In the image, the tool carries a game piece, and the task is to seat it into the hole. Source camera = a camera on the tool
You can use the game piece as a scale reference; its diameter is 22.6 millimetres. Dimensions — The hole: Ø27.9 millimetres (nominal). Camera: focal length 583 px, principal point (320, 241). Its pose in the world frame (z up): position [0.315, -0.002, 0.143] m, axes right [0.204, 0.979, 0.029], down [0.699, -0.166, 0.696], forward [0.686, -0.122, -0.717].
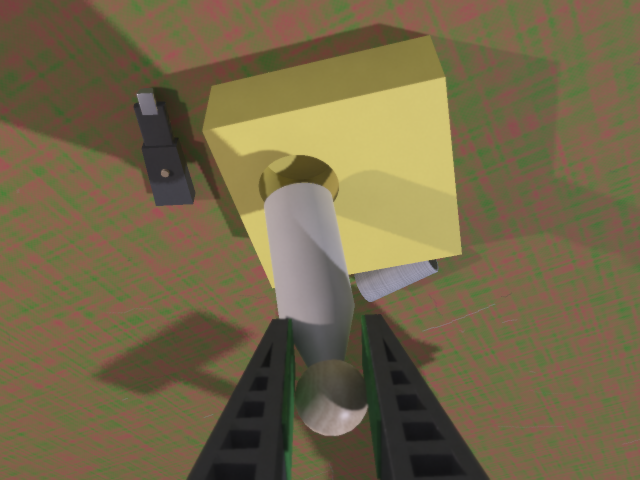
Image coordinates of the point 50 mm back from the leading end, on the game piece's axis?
(323, 346)

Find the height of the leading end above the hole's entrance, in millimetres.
11.8 mm

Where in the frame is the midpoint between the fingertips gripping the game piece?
(327, 342)

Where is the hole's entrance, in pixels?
(298, 187)

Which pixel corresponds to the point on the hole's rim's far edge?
(299, 217)

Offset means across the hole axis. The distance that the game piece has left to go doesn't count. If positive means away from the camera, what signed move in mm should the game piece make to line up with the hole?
+3.4 mm

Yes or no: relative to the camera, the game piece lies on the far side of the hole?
No

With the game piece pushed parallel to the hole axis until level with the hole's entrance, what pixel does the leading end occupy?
(298, 180)

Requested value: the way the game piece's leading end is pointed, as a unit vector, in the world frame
[-0.30, -0.08, -0.95]

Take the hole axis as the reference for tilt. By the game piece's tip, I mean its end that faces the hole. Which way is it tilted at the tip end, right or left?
left

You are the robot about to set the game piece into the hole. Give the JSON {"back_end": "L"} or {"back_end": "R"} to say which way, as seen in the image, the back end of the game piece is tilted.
{"back_end": "R"}

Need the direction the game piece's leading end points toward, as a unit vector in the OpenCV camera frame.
[-0.16, -0.86, 0.49]

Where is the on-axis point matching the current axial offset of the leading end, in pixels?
(299, 210)

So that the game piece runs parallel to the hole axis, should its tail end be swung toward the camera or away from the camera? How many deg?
Toward, 15.9 degrees

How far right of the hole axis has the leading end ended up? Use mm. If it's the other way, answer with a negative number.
-0.3

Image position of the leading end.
(298, 202)

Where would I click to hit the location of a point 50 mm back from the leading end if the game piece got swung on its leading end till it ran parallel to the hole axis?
(298, 323)

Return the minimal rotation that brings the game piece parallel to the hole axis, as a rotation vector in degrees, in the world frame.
[4, -17, 0]

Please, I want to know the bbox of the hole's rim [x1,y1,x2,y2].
[258, 155, 338, 217]

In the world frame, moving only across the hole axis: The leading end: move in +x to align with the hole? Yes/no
Yes

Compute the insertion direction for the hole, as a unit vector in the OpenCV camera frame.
[-0.03, -0.70, 0.72]

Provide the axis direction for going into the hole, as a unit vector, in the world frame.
[0.00, 0.00, -1.00]
